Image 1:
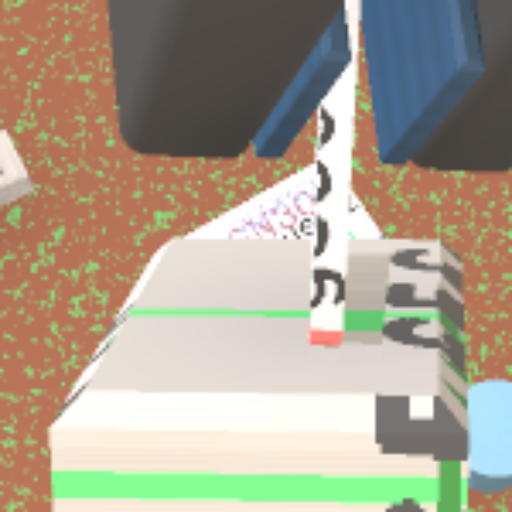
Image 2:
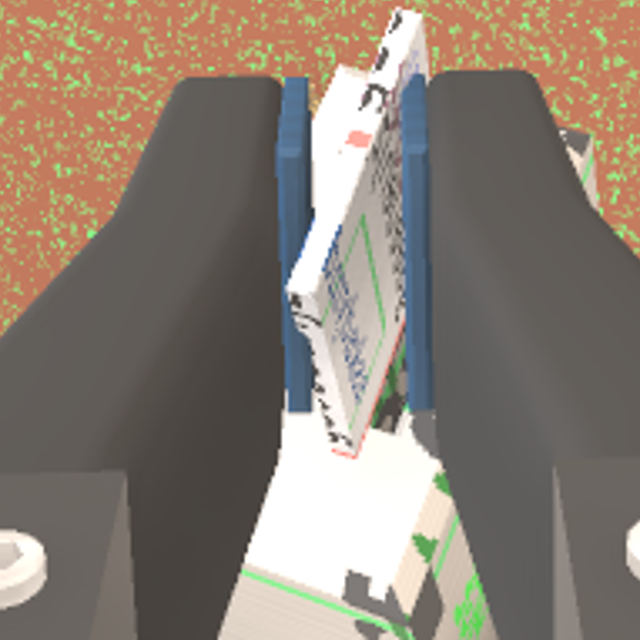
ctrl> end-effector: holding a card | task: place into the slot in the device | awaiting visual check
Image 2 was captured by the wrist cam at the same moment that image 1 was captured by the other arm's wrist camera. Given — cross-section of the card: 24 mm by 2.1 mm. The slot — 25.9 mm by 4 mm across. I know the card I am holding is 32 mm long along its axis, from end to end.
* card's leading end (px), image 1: (325, 299)
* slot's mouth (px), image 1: (358, 294)
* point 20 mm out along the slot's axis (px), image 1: (359, 15)
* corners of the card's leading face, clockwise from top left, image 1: (311, 259), (338, 260), (341, 347), (309, 345)
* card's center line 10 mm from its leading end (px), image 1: (332, 159)
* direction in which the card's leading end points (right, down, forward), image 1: [-0.05, 0.95, 0.31]
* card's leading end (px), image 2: (391, 325)
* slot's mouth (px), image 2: (434, 292)
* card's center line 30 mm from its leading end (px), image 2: (359, 157)
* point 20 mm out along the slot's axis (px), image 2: (406, 181)
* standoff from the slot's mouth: 0.7 mm
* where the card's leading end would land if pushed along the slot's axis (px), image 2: (392, 328)
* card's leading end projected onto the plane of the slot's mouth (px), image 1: (325, 309)
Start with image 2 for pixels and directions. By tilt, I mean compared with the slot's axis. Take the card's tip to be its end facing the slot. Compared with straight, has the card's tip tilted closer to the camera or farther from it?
Farther from the camera.
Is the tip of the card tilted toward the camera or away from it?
away
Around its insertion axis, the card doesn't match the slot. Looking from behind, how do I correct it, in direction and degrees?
Clockwise by 3.3°
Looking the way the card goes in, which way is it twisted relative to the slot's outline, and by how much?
Counterclockwise, 3.3°
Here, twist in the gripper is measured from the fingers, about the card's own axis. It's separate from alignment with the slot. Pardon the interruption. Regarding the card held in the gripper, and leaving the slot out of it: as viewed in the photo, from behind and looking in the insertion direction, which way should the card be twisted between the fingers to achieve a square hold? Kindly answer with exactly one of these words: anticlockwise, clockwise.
anticlockwise
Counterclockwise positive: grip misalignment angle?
-19.8°
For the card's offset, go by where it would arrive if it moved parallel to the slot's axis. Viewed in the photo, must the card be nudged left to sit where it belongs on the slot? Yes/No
No
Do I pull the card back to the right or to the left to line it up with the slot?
right
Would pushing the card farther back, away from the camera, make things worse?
No
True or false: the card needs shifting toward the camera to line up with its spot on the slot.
False
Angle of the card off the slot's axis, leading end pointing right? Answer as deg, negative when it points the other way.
-2.5
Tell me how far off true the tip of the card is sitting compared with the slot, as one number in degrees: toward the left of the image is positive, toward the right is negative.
2.5°
